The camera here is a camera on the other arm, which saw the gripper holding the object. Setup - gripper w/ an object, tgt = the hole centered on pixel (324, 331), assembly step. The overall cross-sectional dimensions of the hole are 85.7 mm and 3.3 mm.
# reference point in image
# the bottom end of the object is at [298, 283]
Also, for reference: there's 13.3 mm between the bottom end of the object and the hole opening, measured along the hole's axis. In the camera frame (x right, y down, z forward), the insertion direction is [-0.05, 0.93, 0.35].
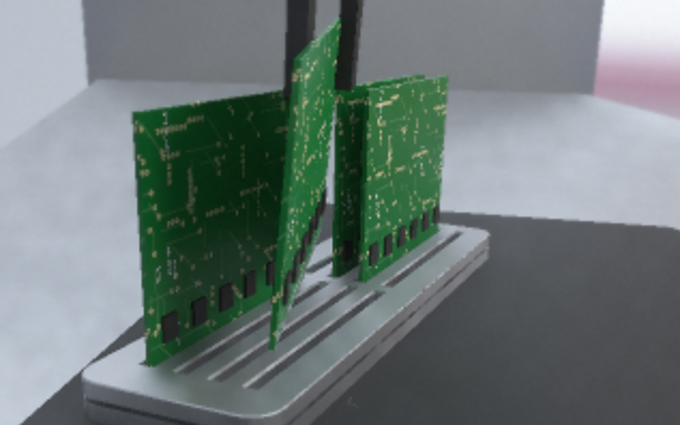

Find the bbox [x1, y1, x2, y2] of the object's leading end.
[269, 235, 319, 347]
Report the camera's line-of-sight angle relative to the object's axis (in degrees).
66.1
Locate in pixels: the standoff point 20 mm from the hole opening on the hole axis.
[326, 265]
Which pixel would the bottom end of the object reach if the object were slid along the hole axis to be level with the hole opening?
[297, 326]
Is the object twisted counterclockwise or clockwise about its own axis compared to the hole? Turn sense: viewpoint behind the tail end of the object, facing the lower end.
Counterclockwise
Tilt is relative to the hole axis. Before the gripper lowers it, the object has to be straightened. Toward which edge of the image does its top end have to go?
Left
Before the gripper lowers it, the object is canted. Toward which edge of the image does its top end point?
Right
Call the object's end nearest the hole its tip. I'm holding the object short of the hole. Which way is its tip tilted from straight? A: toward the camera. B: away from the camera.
B
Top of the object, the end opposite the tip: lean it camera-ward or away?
Away
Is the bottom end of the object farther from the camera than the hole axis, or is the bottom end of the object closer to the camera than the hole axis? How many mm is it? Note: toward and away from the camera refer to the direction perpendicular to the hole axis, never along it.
4.0 mm farther
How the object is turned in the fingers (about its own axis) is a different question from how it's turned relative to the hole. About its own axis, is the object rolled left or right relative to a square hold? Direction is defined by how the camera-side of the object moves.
Right
